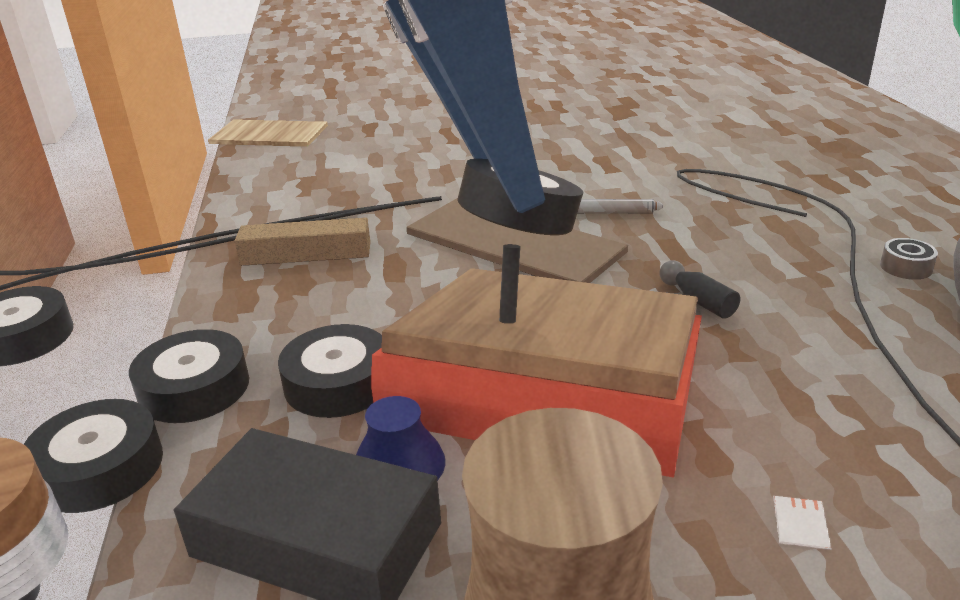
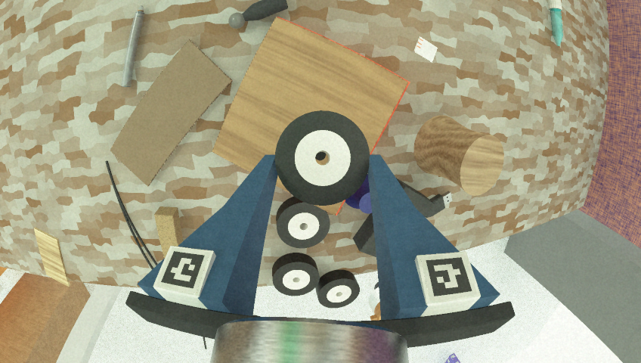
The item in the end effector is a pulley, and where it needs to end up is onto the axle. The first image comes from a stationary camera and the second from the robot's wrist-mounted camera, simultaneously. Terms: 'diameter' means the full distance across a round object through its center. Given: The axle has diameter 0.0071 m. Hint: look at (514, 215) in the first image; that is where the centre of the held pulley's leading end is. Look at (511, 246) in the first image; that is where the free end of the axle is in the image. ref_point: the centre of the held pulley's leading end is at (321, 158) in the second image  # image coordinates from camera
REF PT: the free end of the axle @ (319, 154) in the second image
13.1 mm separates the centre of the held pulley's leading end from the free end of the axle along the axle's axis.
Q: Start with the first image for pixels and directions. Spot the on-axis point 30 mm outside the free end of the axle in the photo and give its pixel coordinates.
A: (516, 172)

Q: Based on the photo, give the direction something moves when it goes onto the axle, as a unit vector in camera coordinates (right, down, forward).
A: [-0.05, 0.96, 0.29]

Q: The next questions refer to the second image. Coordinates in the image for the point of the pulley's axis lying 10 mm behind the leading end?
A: (322, 158)

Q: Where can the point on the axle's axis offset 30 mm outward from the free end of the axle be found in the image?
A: (316, 164)

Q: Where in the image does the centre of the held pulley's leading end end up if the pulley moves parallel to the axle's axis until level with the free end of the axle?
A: (322, 154)

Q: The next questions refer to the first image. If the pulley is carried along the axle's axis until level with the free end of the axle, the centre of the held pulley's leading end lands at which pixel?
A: (512, 247)

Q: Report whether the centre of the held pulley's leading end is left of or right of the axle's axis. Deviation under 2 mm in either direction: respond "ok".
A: ok

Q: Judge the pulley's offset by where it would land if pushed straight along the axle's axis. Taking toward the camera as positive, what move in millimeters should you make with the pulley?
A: -1.7 mm

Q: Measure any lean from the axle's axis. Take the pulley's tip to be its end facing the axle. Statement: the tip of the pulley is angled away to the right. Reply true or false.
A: false

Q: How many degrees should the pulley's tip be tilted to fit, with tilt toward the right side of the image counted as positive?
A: 12°

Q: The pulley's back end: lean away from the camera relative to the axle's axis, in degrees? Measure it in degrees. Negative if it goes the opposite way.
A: -2

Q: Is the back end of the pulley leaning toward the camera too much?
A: Yes
